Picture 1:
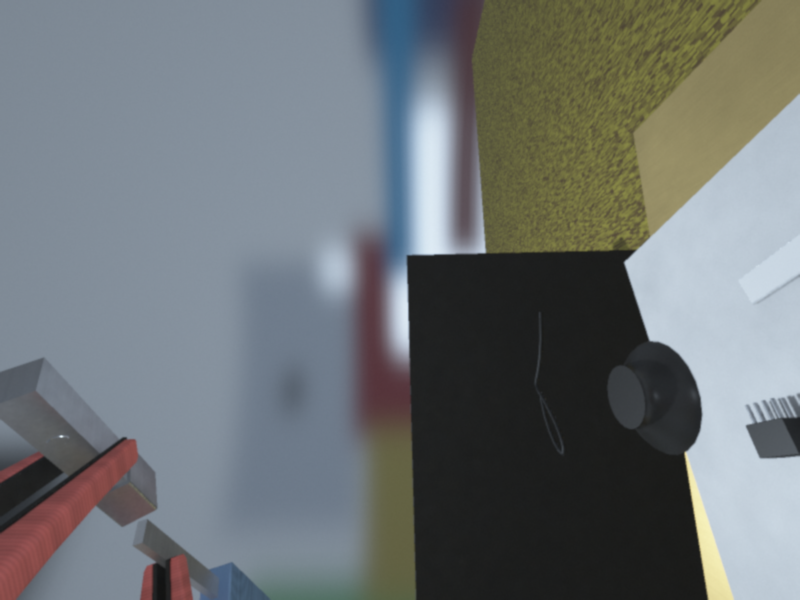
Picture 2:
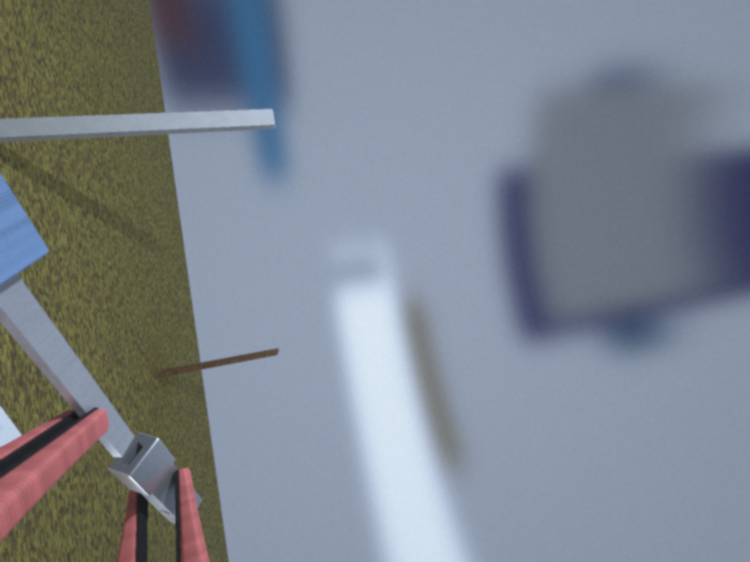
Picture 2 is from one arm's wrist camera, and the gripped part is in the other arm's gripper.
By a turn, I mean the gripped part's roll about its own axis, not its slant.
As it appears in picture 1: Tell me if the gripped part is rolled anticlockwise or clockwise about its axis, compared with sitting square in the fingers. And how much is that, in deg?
anticlockwise, 31°
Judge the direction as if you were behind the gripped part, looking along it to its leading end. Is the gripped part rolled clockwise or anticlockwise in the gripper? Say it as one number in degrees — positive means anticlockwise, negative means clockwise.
+31
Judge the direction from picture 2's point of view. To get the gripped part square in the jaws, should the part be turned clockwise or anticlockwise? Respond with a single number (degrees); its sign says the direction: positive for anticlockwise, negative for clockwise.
+31
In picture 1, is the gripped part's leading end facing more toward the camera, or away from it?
away
